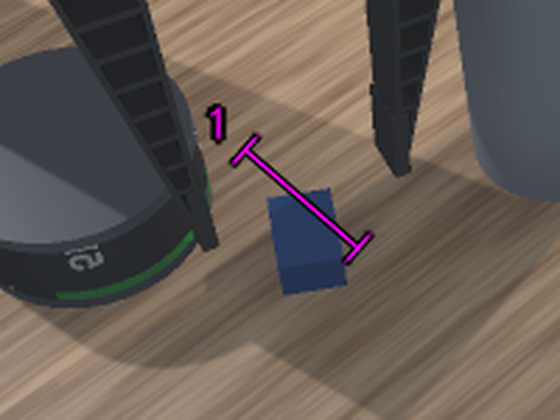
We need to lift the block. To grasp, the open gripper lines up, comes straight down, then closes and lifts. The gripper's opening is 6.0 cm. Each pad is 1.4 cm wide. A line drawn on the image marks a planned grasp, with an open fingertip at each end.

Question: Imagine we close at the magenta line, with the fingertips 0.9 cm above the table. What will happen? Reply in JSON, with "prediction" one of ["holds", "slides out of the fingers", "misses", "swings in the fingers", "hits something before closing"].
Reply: {"prediction": "hits something before closing"}
